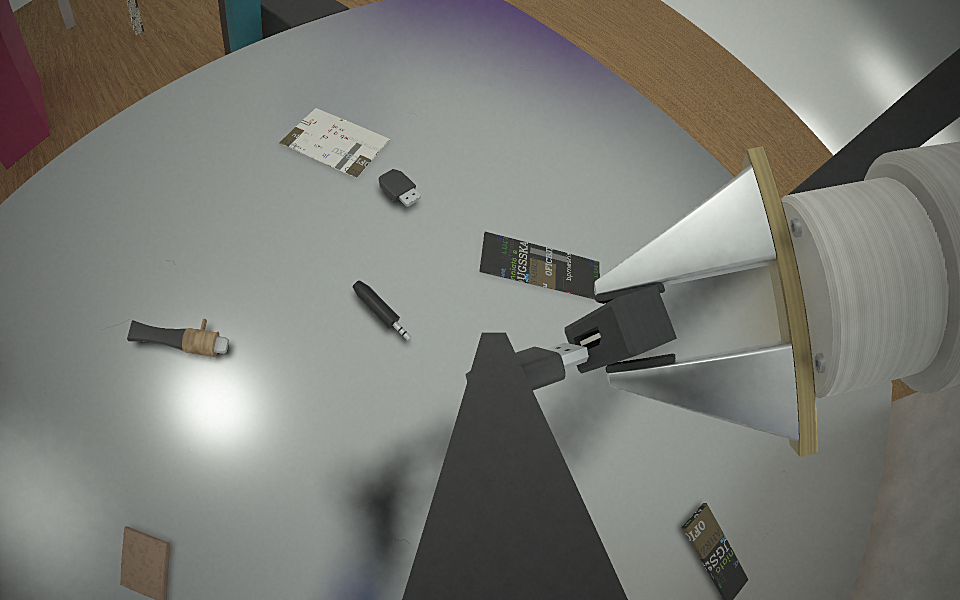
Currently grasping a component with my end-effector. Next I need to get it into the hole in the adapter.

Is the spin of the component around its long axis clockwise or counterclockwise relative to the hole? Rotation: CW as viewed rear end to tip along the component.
Clockwise
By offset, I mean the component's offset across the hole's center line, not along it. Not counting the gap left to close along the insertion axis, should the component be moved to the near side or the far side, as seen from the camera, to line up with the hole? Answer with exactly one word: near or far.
near
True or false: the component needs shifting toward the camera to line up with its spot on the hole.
True
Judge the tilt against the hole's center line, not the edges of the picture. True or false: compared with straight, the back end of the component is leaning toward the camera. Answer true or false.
false
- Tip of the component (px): x=577, y=351
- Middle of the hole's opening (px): x=587, y=340
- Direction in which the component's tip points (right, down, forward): [0.94, -0.26, 0.23]
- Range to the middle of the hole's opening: 12.0 cm
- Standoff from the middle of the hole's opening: 2 mm
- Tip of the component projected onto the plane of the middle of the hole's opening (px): x=583, y=349
